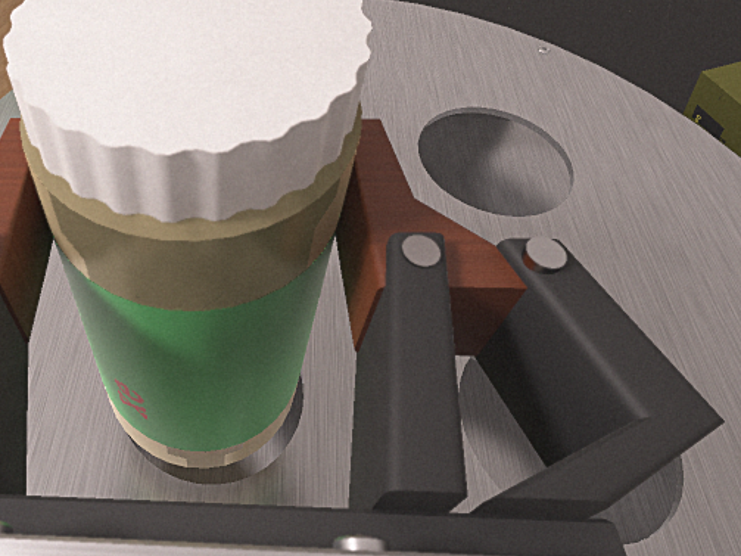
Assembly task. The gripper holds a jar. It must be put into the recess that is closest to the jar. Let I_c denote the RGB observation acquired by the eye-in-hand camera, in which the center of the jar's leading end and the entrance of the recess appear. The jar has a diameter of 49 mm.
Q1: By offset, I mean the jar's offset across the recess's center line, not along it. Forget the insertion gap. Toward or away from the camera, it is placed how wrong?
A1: Too much toward the camera
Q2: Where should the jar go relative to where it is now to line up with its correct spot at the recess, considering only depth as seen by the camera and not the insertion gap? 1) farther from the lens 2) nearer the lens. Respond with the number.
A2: 1
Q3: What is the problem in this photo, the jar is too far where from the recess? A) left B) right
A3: A
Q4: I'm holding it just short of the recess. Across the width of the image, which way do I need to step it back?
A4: To the right.
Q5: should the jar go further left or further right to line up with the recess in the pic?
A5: further right
